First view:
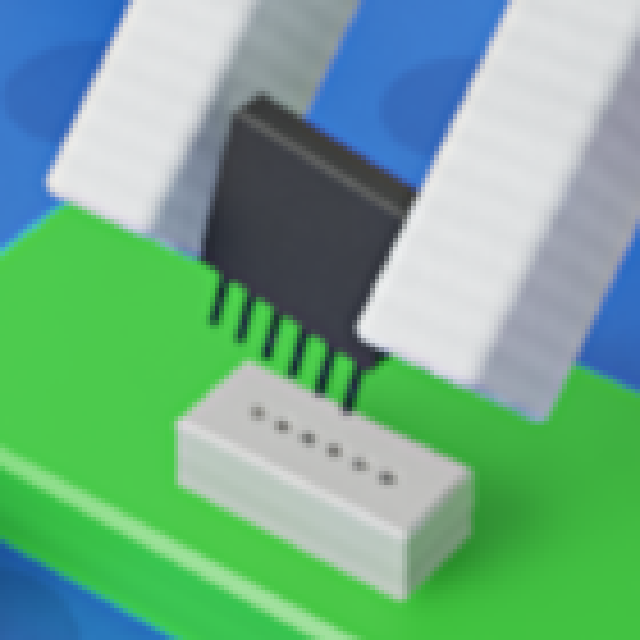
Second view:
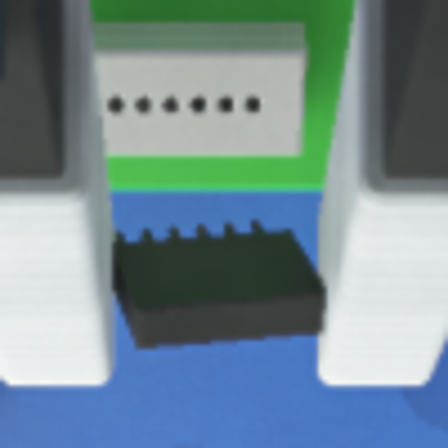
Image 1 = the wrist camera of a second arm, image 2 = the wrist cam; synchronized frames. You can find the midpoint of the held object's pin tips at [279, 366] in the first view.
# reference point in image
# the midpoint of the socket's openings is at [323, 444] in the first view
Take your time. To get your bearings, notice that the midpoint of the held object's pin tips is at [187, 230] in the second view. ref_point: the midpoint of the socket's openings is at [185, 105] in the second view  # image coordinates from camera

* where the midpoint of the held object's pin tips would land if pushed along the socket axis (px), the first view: [279, 488]
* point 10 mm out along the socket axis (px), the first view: [324, 349]
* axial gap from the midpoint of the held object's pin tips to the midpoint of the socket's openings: 12.7 mm
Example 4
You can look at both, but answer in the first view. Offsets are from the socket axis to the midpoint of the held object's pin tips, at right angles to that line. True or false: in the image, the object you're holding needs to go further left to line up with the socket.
False
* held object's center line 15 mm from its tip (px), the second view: [219, 293]
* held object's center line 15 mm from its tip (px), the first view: [319, 219]
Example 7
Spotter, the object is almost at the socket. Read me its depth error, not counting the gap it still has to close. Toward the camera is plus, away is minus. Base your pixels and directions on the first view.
+5.1 mm
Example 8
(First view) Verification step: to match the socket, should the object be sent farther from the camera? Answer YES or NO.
YES
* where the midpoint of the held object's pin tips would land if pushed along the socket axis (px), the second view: [187, 171]
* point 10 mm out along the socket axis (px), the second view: [184, 149]
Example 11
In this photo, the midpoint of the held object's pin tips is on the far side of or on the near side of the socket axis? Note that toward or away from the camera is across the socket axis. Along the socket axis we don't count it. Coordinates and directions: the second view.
far side
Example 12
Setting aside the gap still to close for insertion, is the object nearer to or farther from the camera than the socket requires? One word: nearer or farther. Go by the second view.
farther
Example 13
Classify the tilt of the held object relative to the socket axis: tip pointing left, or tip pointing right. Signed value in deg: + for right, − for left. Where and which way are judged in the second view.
-11
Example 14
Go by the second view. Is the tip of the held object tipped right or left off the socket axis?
left
